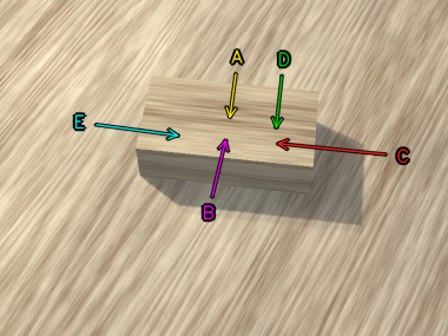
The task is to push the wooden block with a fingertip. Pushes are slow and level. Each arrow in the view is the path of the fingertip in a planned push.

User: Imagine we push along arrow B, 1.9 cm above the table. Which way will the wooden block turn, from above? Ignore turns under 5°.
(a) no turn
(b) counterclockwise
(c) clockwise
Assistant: a
